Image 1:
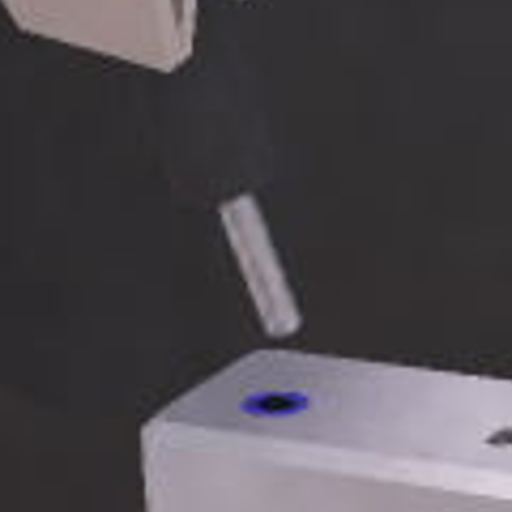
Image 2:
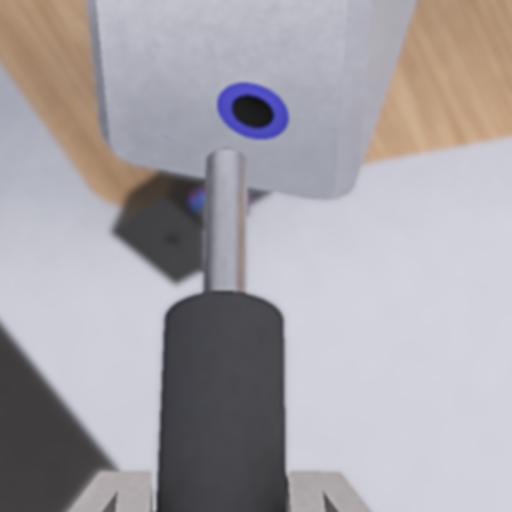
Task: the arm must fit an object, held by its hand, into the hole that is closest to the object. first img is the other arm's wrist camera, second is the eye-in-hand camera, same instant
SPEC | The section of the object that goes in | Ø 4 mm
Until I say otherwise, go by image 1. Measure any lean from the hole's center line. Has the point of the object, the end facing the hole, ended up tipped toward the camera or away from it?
Away from it

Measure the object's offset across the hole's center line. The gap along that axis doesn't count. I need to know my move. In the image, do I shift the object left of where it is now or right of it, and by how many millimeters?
Left of it, 1.7 mm

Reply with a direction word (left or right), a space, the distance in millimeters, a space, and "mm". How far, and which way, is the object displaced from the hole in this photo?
right 1.7 mm

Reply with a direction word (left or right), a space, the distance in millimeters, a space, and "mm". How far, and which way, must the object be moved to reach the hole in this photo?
left 1.7 mm

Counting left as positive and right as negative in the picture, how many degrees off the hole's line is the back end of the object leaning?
16°

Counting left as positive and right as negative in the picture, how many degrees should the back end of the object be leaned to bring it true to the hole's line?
-16°

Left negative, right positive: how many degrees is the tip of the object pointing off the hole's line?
16°

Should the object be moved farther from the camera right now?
Yes

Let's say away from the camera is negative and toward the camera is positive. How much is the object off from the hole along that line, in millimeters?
+0.9 mm

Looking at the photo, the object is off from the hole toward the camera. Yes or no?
Yes
